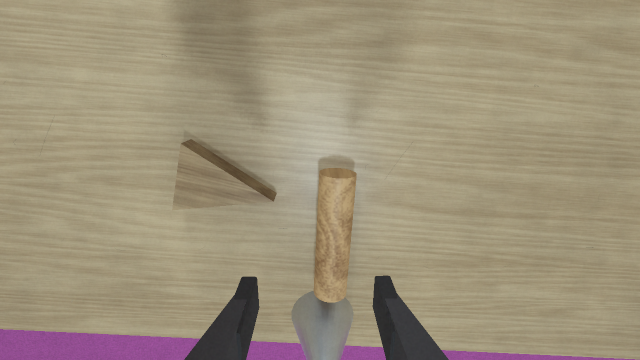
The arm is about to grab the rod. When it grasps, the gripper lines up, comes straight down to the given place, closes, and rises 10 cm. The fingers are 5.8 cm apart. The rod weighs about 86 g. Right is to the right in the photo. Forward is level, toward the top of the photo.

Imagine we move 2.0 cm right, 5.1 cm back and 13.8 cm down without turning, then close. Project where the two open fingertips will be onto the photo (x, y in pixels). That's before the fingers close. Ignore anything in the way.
[307, 243] and [365, 242]

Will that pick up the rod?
No.
